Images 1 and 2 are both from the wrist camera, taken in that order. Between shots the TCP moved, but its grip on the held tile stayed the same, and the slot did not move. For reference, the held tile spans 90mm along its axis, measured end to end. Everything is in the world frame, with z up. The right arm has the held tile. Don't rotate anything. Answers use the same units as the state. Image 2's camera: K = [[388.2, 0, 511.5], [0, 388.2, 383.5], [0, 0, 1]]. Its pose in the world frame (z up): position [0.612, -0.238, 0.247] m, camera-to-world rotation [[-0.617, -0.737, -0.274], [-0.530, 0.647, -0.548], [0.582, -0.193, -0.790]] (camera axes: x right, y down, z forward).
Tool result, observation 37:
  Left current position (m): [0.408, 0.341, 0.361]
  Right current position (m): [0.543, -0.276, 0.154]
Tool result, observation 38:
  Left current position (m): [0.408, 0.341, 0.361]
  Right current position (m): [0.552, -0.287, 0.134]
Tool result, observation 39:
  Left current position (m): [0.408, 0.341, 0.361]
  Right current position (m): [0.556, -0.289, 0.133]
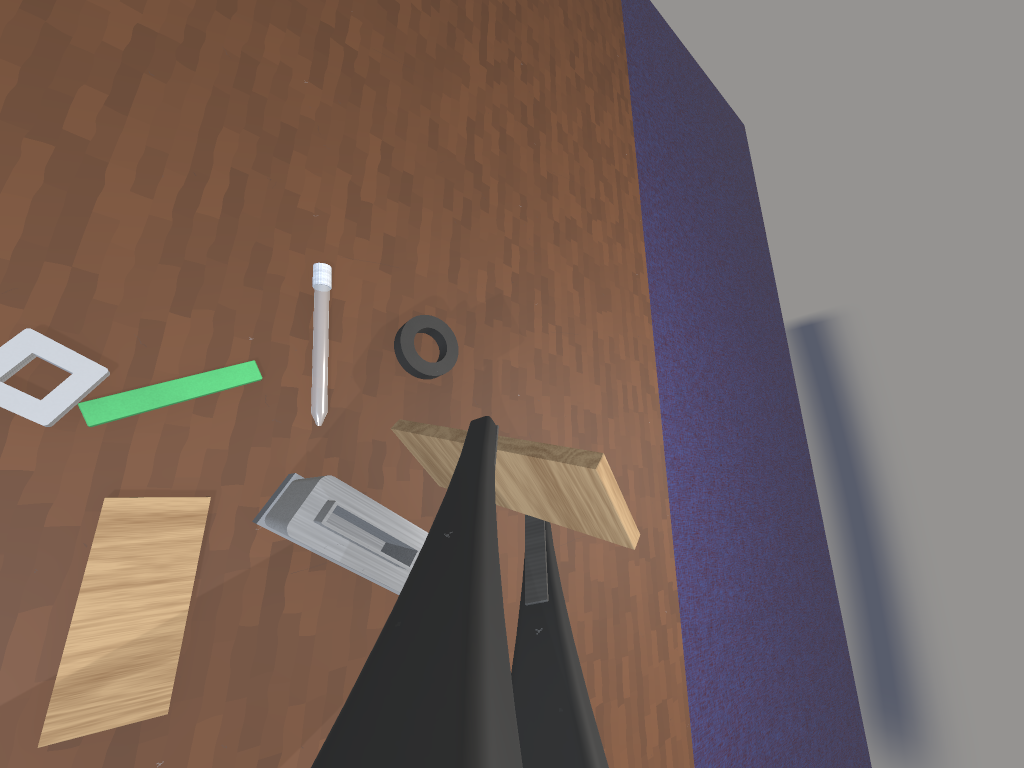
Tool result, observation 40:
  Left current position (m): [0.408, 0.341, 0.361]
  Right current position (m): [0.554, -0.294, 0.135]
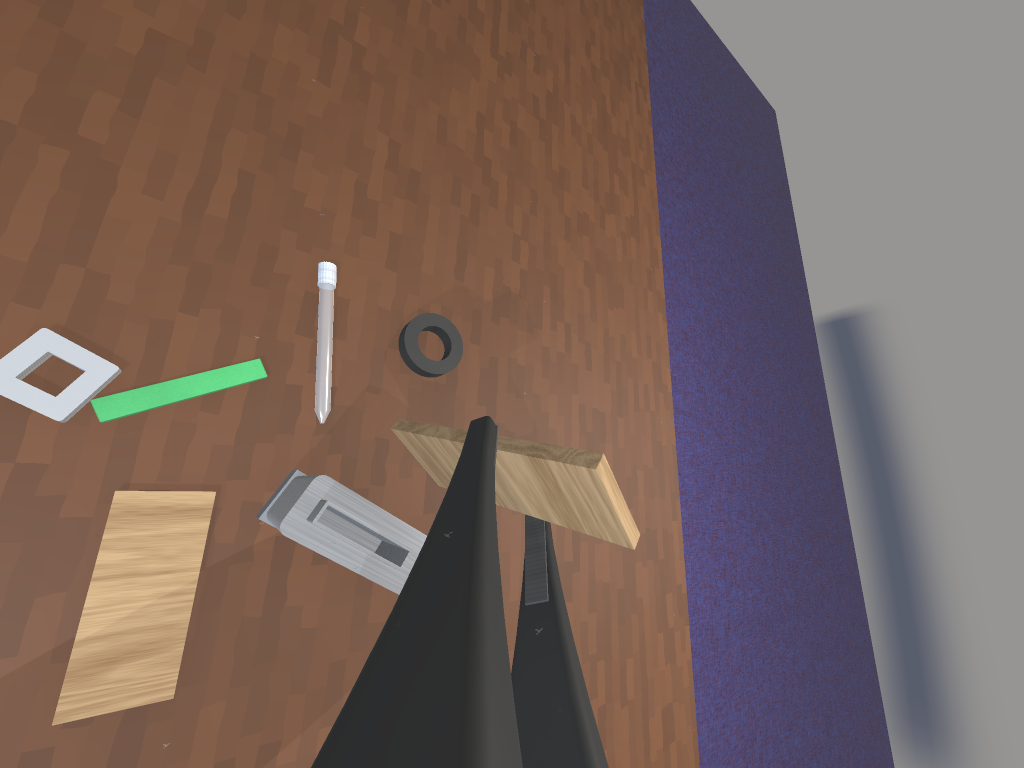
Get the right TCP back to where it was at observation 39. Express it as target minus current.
[0.002, 0.005, -0.002]
